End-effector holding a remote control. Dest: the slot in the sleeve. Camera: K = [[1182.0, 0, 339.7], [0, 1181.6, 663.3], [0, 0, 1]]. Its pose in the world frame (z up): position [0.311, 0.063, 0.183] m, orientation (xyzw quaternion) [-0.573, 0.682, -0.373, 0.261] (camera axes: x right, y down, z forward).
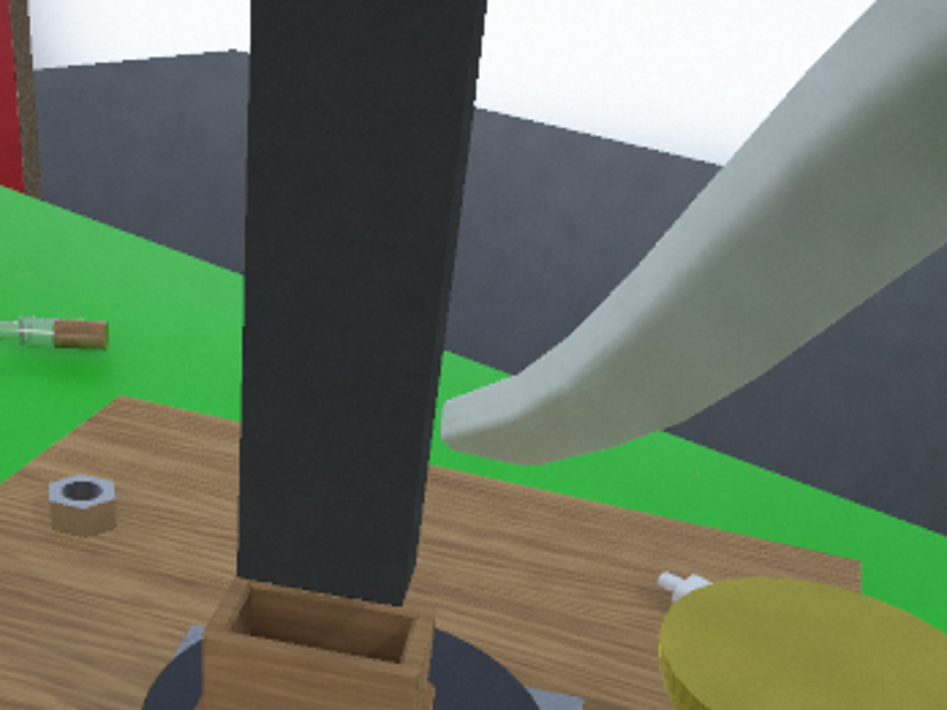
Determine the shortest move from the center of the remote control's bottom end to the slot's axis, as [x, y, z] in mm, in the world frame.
[-0.7, 0.3, 0.0]
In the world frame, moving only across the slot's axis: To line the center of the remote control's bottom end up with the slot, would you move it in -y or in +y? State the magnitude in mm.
+y, 0.3 mm
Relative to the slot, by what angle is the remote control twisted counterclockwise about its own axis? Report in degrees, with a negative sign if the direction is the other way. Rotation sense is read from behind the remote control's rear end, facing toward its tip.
0
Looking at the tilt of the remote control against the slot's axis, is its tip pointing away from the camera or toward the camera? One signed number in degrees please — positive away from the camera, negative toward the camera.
0
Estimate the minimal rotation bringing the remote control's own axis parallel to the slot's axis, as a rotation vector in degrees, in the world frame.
[0, 0, 0]
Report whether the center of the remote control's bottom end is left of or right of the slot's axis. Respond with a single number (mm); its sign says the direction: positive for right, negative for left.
+0.1
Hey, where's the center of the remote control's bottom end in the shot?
x=327, y=575
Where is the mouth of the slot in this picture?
x=323, y=621
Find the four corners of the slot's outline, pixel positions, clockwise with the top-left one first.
x=252, y=584, x=414, y=613, x=399, y=661, x=228, y=629
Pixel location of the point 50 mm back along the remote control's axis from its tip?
x=346, y=325
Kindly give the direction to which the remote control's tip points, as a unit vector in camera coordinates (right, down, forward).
[-0.07, 0.81, 0.59]
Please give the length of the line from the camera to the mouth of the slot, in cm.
23.5 cm
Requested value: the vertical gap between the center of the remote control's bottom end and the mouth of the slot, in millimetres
10.2 mm
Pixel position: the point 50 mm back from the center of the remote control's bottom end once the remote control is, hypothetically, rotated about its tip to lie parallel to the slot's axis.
x=347, y=324
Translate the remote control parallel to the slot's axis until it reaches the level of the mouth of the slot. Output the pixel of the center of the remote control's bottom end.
x=324, y=619
